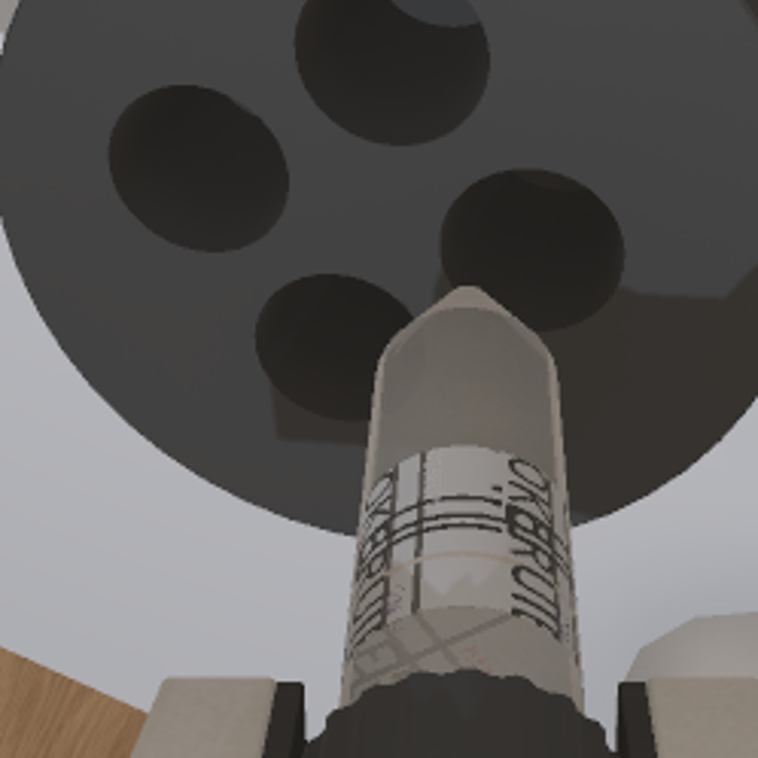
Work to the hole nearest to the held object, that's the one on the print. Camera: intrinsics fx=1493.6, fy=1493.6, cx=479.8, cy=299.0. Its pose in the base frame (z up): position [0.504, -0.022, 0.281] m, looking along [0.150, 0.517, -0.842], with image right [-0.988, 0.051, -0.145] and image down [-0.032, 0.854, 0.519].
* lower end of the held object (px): [467, 303]
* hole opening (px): [531, 252]
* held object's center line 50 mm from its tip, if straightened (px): [381, 598]
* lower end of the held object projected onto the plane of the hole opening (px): [476, 273]
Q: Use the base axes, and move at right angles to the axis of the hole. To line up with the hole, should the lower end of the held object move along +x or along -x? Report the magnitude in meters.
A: -x, 0.0067 m
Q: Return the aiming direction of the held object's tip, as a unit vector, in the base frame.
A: [0.15, 0.02, -0.99]
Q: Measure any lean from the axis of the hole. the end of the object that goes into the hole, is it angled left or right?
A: left
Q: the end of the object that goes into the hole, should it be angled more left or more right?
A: right
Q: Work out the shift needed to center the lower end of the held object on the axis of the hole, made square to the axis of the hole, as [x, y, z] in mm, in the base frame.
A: [-6.7, -3.1, 0.0]
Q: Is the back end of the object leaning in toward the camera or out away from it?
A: toward
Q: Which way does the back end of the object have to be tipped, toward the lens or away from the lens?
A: Away from the lens
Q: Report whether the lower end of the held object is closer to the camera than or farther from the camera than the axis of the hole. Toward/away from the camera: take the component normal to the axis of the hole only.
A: farther
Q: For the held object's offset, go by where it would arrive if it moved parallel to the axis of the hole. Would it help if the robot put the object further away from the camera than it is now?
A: No
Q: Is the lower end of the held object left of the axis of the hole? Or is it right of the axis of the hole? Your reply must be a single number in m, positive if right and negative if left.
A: -0.0057
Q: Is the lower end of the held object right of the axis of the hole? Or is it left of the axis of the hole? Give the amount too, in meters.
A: left, 0.0057 m
